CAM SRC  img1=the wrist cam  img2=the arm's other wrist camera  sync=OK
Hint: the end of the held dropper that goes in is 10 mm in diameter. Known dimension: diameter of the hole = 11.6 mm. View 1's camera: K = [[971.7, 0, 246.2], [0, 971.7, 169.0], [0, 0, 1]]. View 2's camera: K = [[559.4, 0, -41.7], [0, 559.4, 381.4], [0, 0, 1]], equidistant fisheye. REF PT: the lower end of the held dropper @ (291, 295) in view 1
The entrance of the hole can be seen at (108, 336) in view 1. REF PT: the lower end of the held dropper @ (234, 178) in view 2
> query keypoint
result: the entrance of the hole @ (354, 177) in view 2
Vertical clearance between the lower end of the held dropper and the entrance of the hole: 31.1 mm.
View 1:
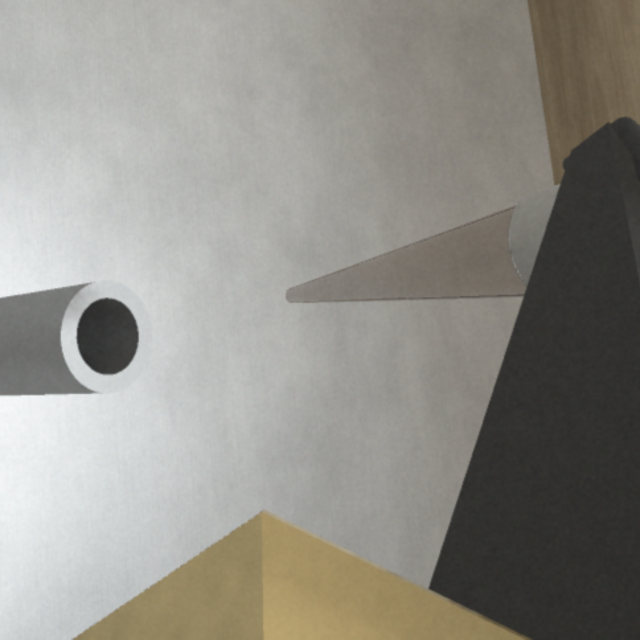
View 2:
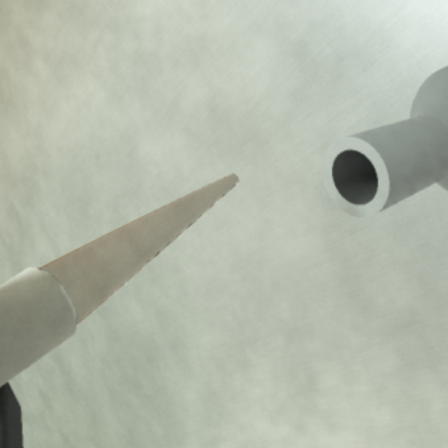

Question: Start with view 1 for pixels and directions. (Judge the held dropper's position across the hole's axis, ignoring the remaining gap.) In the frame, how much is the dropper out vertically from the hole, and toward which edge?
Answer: 2.9 mm, toward the top edge
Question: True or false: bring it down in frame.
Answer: True
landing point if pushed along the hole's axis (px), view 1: (148, 312)
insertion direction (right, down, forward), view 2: [0.89, -0.41, 0.20]
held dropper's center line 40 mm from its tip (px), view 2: (67, 290)
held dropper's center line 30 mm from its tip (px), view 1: (451, 264)
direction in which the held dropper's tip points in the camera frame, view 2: [0.81, -0.56, 0.17]
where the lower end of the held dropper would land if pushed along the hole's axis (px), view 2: (325, 149)
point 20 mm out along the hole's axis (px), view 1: (194, 327)
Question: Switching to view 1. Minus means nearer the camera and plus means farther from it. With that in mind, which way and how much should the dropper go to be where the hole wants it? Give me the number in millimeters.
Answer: -8.2 mm
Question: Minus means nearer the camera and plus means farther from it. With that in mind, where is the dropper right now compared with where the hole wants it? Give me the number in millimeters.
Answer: +8.2 mm
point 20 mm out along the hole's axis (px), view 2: (302, 198)
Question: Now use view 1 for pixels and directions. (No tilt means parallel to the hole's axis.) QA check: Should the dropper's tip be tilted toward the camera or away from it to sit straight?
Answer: The tip should be tilted 10° toward the camera.
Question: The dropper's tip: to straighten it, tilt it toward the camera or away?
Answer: Toward, by 10°.
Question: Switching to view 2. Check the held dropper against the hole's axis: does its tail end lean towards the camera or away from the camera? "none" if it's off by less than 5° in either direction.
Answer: none
